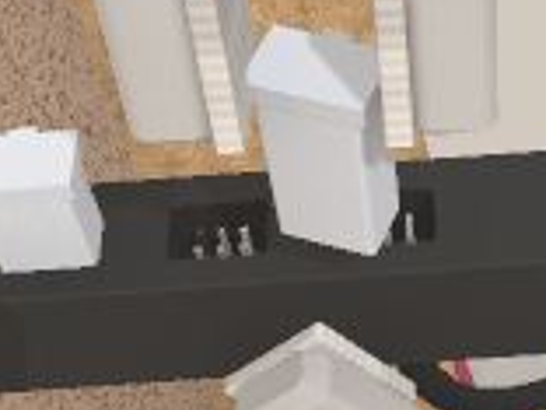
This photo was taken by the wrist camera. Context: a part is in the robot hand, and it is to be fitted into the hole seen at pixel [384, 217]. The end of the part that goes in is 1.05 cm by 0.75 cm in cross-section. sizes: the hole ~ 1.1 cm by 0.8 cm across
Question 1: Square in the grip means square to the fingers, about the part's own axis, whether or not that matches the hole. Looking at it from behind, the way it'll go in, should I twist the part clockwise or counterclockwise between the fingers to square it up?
counterclockwise
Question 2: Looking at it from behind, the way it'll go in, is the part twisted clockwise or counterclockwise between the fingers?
clockwise
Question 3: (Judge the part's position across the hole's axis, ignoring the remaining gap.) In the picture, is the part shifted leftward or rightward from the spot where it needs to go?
It's shifted leftward.
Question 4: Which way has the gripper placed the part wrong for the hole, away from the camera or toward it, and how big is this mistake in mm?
Toward the camera, 6.6 mm.
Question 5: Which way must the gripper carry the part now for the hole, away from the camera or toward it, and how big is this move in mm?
Away from the camera, 6.6 mm.
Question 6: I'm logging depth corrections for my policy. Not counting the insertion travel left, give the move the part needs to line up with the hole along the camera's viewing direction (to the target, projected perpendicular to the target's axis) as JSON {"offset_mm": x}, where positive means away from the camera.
{"offset_mm": 6.6}
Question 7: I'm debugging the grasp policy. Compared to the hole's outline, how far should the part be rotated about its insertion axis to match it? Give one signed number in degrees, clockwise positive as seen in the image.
-22°
